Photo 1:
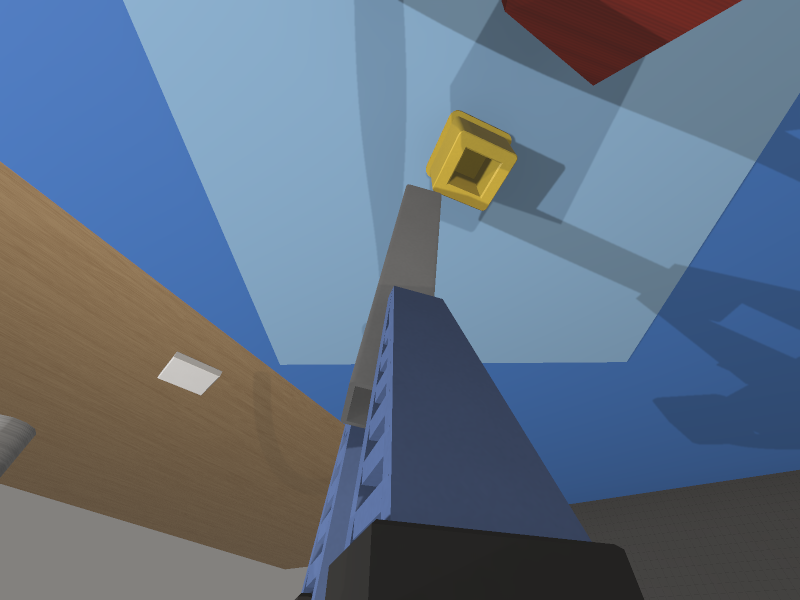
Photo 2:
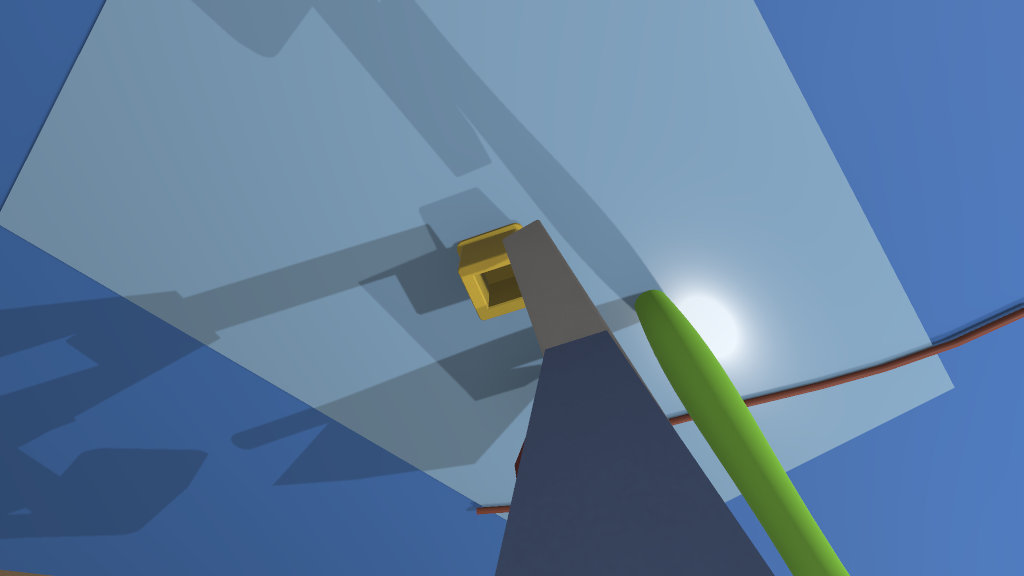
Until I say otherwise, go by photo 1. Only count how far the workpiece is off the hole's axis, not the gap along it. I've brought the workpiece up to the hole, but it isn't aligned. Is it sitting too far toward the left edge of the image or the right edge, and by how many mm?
The left edge, 24.4 mm
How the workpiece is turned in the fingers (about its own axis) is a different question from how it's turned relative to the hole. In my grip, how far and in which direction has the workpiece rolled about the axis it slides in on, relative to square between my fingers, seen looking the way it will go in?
7° counterclockwise
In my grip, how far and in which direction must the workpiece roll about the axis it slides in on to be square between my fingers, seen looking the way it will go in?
7° clockwise
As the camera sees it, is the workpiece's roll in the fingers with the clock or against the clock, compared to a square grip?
against the clock
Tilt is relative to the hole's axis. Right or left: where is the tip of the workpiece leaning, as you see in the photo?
right
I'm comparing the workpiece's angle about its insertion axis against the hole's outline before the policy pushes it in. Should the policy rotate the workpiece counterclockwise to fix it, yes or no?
No.
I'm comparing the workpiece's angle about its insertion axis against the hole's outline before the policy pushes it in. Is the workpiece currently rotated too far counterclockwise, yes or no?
Yes.
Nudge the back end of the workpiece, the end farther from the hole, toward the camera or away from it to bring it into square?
Away from it
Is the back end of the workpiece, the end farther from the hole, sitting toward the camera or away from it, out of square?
Toward the camera
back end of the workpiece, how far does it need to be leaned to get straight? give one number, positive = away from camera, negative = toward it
+4°
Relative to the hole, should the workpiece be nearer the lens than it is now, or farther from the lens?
Nearer
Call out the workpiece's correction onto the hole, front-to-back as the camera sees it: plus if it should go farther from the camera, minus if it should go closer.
-3.1 mm
